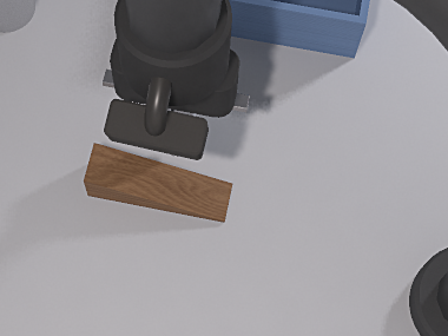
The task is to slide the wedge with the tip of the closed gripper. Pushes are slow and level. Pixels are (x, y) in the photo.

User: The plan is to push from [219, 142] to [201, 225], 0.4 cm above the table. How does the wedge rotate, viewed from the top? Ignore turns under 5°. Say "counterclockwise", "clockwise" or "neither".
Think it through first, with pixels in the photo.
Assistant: In the photo, it goes mostly down.
The center of mass is at [141, 181].
The push's line passes right of the center of mass.
Pushing down, right of the center of mass, turns it clockwise.
Answer: clockwise
